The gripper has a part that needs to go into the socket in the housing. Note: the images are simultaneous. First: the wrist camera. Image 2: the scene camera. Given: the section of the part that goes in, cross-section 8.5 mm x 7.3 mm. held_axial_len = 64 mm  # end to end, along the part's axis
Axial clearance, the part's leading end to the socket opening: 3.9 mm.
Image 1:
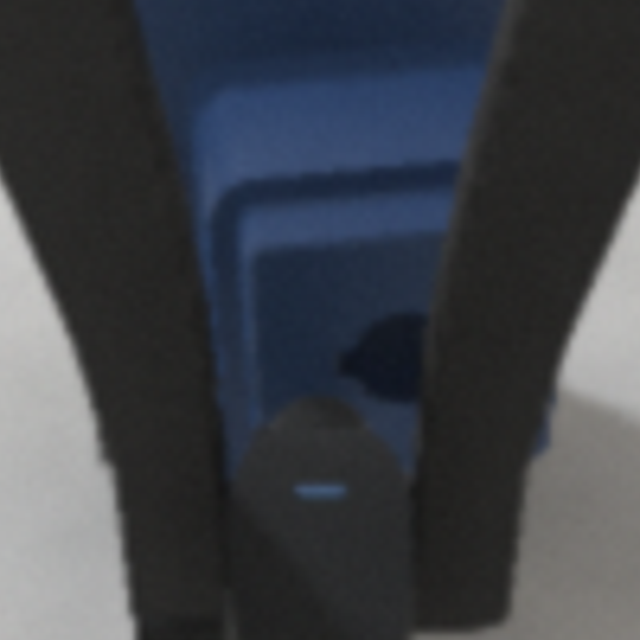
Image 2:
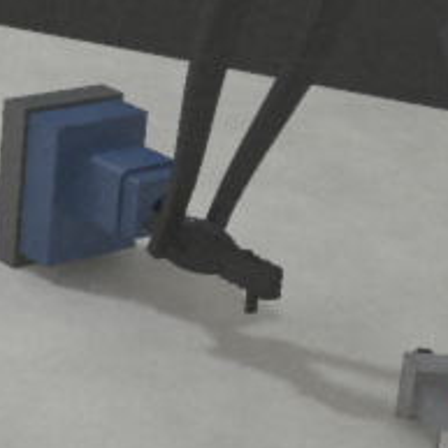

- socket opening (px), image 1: [404, 360]
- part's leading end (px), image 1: [320, 437]
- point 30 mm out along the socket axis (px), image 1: [474, 593]
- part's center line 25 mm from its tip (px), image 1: [320, 624]
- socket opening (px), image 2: [163, 206]
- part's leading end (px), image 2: [153, 223]
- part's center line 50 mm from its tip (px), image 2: [246, 270]
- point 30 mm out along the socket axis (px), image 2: [225, 236]
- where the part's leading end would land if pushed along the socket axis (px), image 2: [145, 219]
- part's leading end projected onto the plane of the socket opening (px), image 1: [313, 410]

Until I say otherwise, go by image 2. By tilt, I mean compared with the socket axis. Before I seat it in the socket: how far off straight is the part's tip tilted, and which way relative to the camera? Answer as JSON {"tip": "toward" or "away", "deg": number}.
{"tip": "away", "deg": 7}

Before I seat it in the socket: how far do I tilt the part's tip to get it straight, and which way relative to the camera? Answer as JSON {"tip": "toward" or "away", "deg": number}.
{"tip": "toward", "deg": 7}

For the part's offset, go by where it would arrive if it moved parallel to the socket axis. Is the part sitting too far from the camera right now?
No

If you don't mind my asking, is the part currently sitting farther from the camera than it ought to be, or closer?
closer
